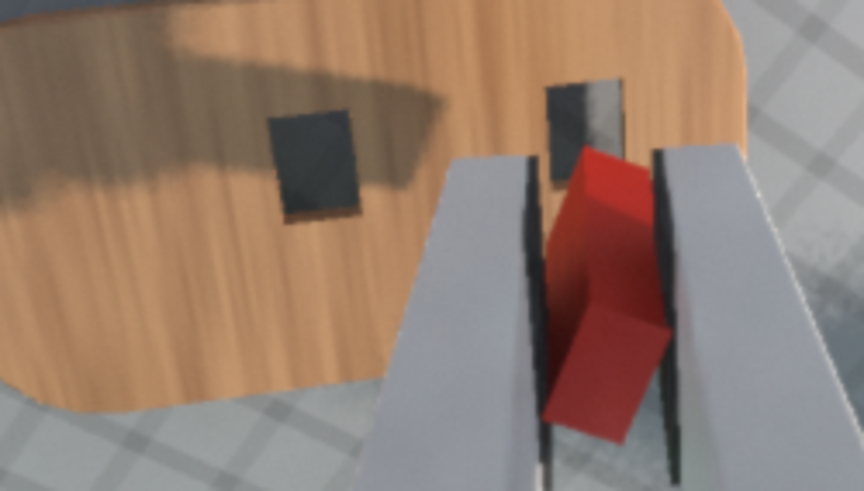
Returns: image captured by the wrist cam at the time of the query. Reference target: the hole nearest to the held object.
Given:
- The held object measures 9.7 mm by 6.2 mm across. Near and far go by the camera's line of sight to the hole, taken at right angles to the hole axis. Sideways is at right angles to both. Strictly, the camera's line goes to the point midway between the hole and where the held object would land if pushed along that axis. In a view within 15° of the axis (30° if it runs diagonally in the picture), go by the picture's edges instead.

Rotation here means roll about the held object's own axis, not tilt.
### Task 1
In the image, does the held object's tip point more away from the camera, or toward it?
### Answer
Away
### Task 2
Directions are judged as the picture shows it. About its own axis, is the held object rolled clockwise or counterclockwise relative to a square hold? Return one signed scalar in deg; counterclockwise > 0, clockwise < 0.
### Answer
-23
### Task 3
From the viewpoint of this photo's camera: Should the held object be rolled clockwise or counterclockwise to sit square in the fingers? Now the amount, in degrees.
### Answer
23° counterclockwise
